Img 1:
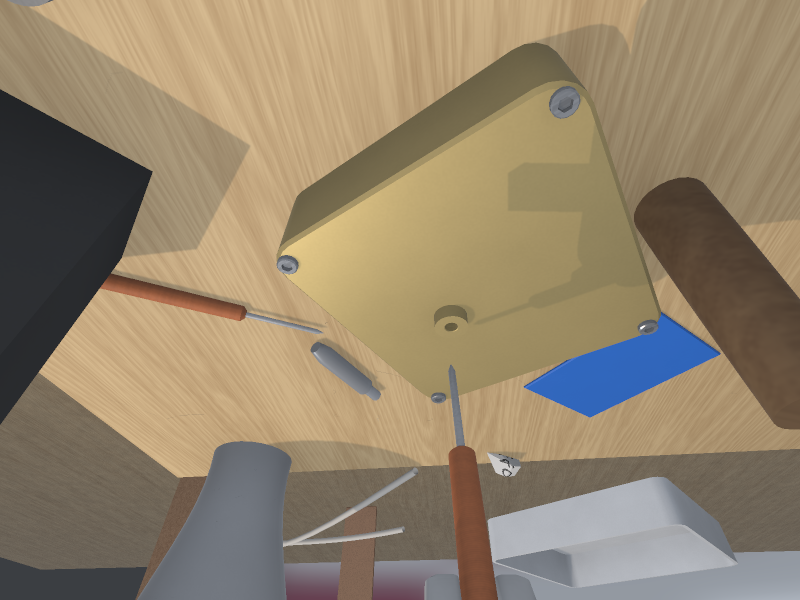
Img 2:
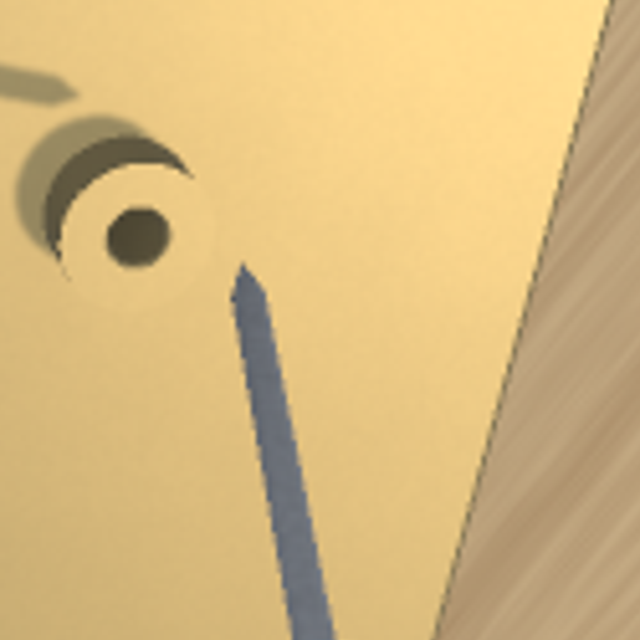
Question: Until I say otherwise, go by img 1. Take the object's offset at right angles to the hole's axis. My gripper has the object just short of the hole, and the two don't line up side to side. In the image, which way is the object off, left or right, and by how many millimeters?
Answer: Left, 1 mm
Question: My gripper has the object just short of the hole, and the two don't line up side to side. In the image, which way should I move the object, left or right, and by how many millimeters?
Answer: Right, 1 mm
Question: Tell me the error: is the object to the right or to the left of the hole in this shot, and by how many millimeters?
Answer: To the left, 1 millimeter
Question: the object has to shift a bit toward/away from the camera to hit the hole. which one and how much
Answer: toward, 4 mm
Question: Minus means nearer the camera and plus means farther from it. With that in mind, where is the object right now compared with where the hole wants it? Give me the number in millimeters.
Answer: +4 mm
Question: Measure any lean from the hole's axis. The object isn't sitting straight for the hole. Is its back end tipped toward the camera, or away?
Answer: Toward
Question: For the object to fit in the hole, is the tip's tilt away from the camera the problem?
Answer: Yes
